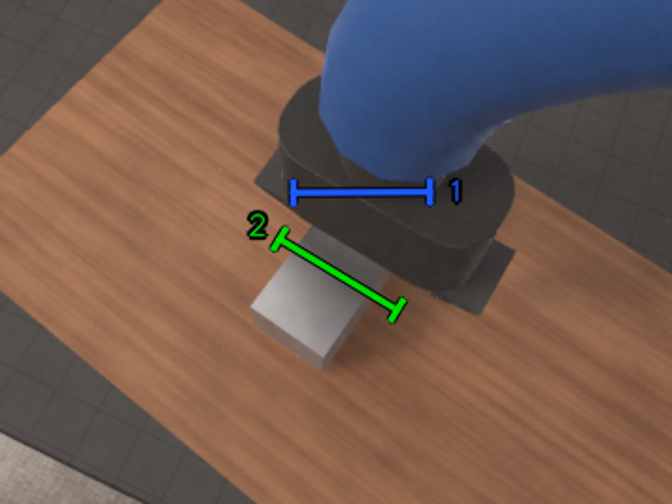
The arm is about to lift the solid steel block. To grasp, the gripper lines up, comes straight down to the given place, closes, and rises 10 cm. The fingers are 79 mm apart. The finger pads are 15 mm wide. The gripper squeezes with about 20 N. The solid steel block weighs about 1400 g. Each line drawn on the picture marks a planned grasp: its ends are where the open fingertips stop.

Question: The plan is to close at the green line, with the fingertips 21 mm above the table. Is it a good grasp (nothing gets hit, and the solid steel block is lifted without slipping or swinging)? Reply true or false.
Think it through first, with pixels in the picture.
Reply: Open fingertips: (279, 239) and (397, 310)
Way in: clear.
The fingers overlap it by 18 mm from their tips.
Width at the pads: 48 mm
Once gripped, the pads press on it head-on.
Weight: about 1400 g
Center of mass: (337, 272), 1 mm horizontally from the middle of where it's gripped
The pads can hold that.
Answer: true
